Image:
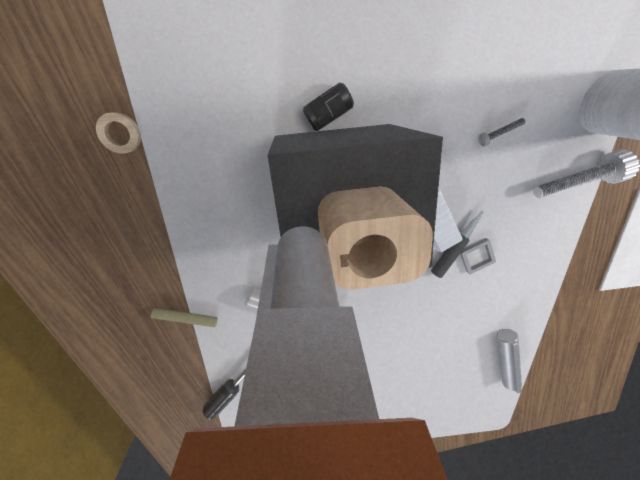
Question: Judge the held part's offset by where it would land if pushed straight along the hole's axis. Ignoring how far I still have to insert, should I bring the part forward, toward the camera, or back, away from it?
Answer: I should bring it back.

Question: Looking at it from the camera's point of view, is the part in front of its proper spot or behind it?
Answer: front

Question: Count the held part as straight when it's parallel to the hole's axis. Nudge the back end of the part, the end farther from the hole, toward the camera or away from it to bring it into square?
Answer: Toward the camera

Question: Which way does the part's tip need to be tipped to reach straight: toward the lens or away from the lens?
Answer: Away from the lens, by 2°.

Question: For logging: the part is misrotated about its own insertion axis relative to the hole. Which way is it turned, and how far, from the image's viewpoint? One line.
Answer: clockwise 5 degrees

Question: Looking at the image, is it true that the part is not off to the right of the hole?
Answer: Yes

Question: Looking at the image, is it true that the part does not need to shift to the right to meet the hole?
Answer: No

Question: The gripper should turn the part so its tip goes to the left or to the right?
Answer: So the tip goes to the left.
